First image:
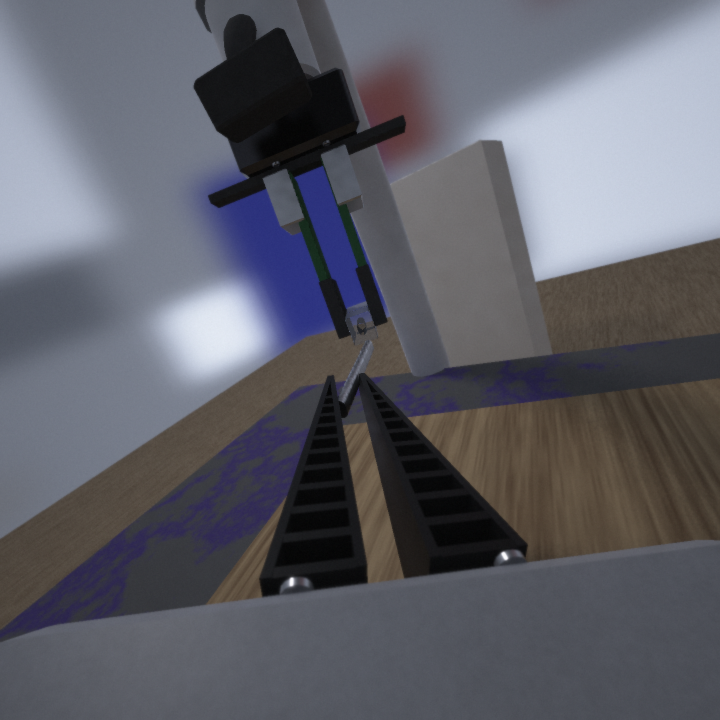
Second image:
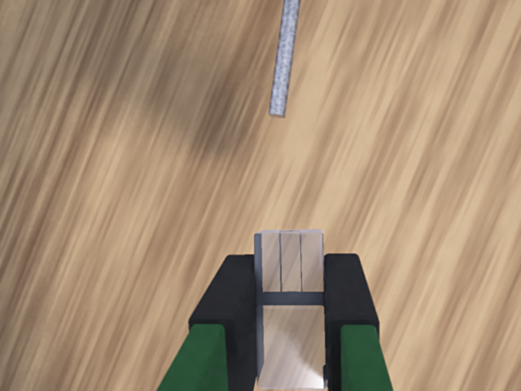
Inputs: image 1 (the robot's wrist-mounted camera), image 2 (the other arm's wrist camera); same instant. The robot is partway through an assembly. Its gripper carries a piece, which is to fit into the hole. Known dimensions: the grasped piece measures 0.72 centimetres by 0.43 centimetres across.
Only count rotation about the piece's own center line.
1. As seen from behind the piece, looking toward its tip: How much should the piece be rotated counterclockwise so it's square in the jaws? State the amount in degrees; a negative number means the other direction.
-18.9

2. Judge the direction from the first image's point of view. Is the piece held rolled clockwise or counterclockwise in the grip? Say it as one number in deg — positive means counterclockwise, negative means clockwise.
18.9

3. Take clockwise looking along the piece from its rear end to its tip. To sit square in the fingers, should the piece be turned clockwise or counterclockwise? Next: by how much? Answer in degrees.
18.9 deg clockwise

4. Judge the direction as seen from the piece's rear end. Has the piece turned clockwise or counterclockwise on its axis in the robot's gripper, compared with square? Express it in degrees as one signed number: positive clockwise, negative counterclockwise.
-18.9

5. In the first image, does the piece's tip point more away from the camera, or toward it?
away
